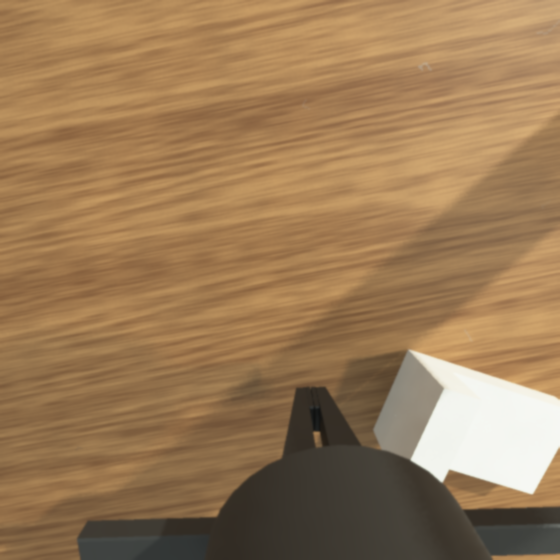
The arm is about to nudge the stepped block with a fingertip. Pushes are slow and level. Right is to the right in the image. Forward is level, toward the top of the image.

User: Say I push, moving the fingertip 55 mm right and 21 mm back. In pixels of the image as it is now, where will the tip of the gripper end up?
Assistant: (431, 439)

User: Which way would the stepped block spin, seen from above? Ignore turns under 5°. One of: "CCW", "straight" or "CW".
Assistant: straight

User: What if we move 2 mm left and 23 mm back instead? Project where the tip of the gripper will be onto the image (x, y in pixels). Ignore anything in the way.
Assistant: (305, 443)

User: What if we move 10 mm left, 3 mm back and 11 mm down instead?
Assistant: (286, 391)
